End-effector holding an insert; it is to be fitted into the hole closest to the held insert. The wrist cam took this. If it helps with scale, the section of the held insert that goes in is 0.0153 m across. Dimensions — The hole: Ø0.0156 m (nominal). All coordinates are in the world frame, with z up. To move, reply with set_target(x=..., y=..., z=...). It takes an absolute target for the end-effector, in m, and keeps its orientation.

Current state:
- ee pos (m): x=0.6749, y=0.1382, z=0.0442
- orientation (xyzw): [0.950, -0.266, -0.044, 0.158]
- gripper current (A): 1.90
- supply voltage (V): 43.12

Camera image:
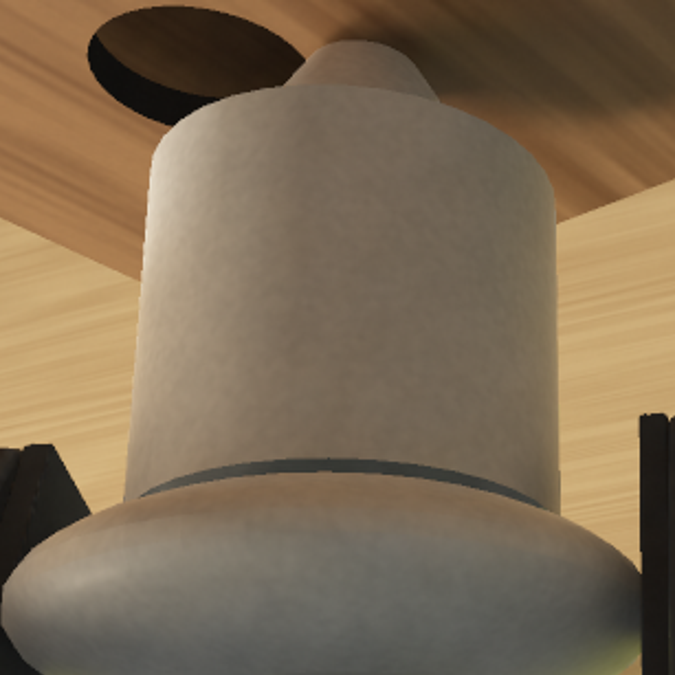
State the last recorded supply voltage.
43.12 V
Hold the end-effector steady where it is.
set_target(x=0.6749, y=0.1382, z=0.0442)
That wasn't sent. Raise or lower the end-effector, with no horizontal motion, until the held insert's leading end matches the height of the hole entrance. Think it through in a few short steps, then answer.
Now at x=0.6749, y=0.1382, z=0.0442
Move by x=0.0000, y=0.0000, z=-0.0004
x: 0.6749 + 0.0000 = 0.6749
y: 0.1382 + 0.0000 = 0.1382
z: 0.0442 - 0.0004 = 0.0438
Answer: set_target(x=0.6749, y=0.1382, z=0.0438)
